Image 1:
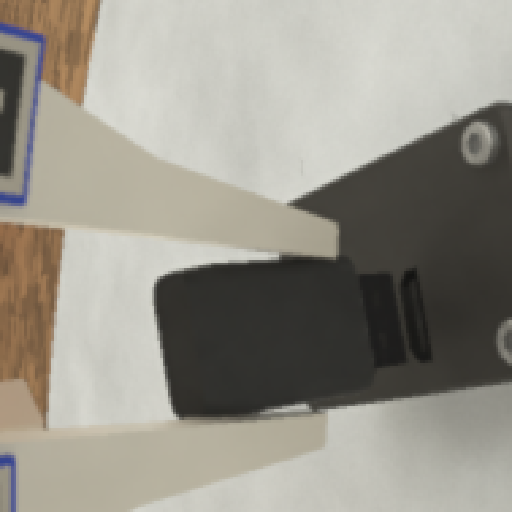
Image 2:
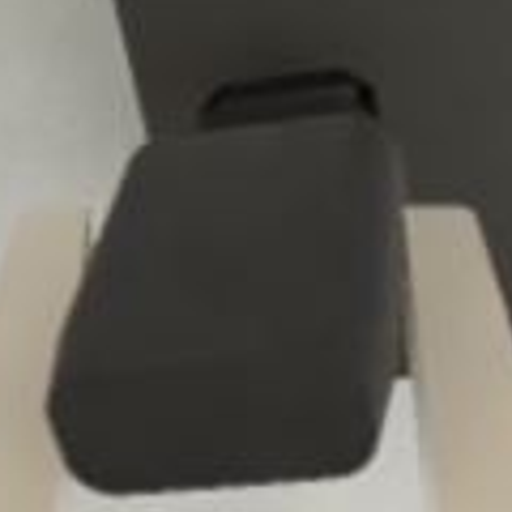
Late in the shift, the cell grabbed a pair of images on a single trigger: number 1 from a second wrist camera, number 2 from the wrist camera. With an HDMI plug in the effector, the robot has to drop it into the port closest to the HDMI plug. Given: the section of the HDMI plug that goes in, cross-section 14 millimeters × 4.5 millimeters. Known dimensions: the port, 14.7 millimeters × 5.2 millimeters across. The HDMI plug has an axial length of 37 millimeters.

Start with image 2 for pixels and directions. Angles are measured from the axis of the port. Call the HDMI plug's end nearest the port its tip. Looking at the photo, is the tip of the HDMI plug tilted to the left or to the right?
To the left.
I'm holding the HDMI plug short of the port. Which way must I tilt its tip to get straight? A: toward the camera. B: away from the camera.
B
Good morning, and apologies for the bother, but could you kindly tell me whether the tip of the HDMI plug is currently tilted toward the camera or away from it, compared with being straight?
Toward
